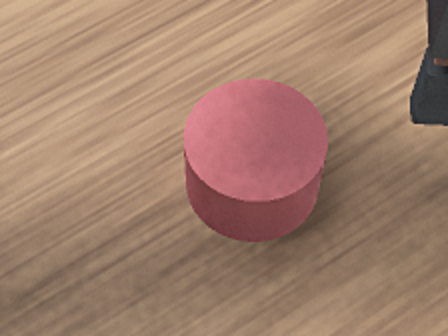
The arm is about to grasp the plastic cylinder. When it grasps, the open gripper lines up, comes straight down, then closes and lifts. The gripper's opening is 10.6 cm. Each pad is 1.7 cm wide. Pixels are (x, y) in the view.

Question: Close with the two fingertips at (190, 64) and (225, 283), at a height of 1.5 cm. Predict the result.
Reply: It's held firmly, and lifts cleanly.
